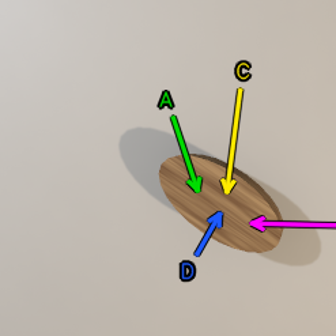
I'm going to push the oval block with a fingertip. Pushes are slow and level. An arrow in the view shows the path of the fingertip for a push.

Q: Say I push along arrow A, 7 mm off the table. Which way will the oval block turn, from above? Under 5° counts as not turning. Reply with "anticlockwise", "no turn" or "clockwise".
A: anticlockwise
